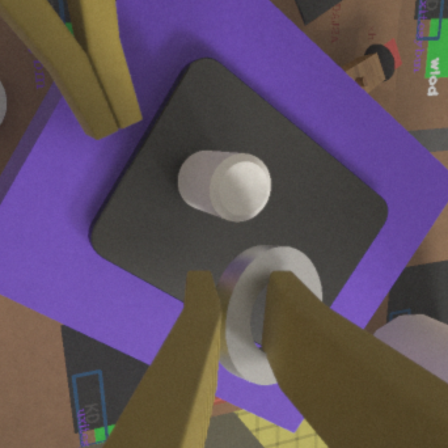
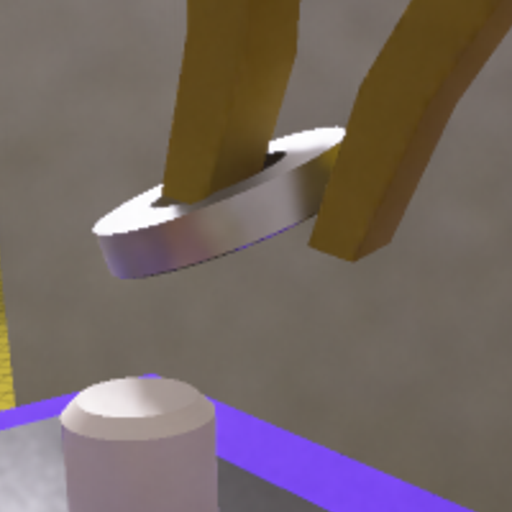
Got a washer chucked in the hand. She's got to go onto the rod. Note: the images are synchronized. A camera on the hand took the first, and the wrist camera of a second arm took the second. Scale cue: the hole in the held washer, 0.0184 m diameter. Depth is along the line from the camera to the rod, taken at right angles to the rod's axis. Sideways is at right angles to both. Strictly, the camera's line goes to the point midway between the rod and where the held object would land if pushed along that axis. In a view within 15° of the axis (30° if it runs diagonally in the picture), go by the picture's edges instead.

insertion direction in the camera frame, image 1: [-0.29, -0.27, 0.92]
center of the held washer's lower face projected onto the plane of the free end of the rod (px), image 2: (234, 327)
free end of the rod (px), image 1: (244, 189)
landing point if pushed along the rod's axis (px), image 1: (235, 295)
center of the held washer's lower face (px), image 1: (259, 311)
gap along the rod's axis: 13.5 mm
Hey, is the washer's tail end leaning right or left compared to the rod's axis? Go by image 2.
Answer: left
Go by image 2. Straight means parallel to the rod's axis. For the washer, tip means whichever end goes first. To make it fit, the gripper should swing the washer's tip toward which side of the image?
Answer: Left
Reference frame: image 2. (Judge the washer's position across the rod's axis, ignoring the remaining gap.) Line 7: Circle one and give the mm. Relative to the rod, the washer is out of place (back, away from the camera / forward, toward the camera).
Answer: Back, away from the camera, 26.0 mm
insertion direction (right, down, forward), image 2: [0.05, 0.90, 0.43]
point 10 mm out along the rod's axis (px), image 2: (131, 309)
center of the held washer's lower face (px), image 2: (232, 224)
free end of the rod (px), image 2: (137, 396)
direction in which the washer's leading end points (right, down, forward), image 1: [-0.56, -0.13, 0.82]
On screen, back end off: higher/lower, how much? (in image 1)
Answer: Higher, 13°
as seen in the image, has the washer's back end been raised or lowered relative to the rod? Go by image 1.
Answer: it's been raised.
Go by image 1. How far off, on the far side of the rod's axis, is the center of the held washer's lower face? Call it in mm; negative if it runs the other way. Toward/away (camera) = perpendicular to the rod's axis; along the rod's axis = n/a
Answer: +11.5
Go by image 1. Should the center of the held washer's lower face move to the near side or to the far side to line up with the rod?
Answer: near side
